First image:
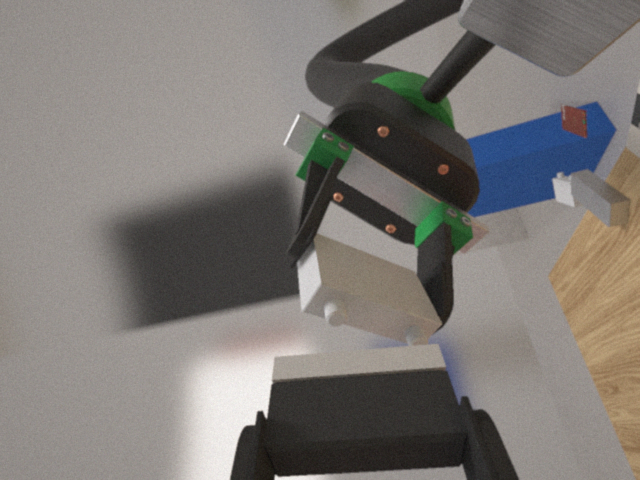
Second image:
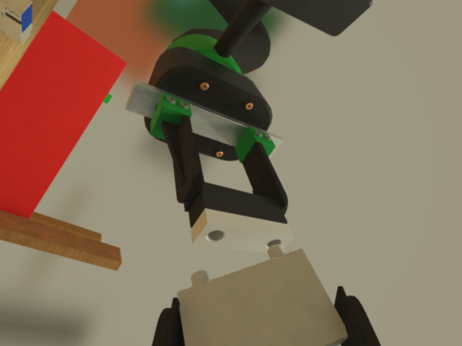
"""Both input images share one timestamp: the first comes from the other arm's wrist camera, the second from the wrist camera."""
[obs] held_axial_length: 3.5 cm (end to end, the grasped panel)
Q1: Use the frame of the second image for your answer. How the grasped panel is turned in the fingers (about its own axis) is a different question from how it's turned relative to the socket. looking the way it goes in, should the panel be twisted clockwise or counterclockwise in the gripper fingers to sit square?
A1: counterclockwise

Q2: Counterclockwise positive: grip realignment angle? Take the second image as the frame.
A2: +2°

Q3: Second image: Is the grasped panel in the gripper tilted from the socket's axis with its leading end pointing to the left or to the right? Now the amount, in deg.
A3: Left, 5 degrees

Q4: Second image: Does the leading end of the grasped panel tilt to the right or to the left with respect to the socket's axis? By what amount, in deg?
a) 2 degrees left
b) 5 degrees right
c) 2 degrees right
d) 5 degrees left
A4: d

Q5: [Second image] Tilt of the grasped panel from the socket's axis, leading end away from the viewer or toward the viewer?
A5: Toward

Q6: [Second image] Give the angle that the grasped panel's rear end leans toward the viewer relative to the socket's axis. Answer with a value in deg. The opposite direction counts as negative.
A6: -4

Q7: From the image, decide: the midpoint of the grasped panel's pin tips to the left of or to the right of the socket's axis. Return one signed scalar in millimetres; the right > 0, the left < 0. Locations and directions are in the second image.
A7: -5.8

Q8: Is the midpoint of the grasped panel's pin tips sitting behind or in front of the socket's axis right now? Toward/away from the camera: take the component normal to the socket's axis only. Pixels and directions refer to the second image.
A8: In front

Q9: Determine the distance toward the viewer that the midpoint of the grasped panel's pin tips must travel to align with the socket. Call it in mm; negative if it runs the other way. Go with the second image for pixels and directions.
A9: -5.6

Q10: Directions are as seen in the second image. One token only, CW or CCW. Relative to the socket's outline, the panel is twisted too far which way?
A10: CCW
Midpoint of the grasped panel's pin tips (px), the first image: x=380, y=333
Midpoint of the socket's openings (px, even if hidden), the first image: x=356, y=366
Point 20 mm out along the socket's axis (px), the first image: x=351, y=313
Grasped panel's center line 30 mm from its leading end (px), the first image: x=360, y=271
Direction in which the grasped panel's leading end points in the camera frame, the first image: [0.11, 0.52, -0.85]
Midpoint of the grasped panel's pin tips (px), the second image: x=237, y=260
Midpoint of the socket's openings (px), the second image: x=246, y=240
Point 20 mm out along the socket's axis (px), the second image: x=260, y=287
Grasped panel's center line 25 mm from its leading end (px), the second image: x=262, y=333
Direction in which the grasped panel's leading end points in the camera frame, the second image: [-0.30, -0.67, 0.68]
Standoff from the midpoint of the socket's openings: 10.3 mm
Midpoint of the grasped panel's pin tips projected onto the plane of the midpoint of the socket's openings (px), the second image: x=231, y=237
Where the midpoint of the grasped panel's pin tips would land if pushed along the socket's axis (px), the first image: x=385, y=362
